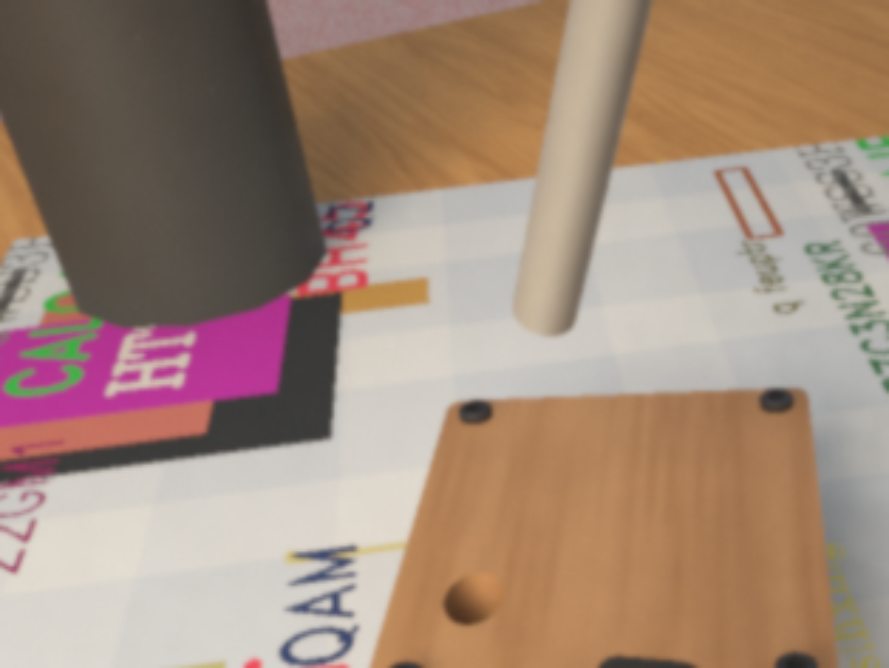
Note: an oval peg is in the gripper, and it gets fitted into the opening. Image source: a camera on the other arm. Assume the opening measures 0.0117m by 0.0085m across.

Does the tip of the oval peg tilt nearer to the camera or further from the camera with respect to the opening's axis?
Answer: further

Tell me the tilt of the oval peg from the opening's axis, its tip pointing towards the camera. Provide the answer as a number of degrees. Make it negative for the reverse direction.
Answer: -9

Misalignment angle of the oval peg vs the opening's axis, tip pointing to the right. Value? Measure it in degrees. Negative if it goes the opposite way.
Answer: -17

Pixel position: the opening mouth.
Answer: (473, 598)

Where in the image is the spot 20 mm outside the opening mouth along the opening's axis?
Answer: (448, 477)

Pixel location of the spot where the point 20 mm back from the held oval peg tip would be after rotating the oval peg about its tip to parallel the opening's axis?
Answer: (521, 133)

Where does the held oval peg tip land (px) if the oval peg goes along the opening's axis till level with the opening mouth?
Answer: (582, 588)
